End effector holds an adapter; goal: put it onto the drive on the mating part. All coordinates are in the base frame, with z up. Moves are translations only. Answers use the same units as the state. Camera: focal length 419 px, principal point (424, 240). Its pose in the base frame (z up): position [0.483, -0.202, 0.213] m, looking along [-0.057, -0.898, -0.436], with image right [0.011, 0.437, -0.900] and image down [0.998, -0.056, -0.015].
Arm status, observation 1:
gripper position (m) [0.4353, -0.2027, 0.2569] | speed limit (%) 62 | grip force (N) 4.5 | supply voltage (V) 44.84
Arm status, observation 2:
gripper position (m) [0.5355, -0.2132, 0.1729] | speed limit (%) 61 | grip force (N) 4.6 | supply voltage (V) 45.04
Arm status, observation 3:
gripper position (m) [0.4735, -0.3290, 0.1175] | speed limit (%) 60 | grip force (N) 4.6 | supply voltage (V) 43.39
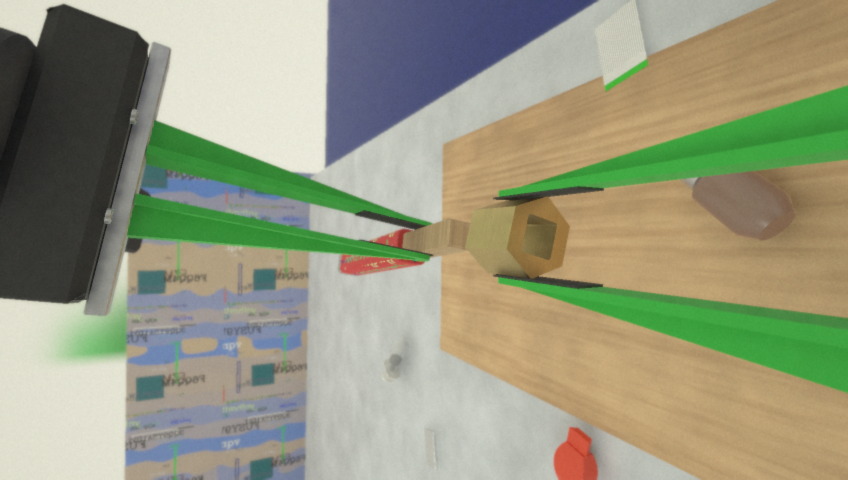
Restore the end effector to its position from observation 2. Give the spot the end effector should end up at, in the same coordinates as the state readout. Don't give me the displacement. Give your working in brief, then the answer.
Now at [0.4735, -0.3290, 0.1175]
Move by [0.0620, 0.1158, 0.0554]
x: 0.4735 + 0.0620 = 0.5355
y: -0.3290 + 0.1158 = -0.2132
z: 0.1175 + 0.0554 = 0.1729
Answer: [0.5355, -0.2132, 0.1729]
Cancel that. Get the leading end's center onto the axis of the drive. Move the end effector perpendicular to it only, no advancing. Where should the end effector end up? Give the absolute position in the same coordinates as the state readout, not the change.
[0.4689, -0.3294, 0.1172]
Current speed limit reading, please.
60%
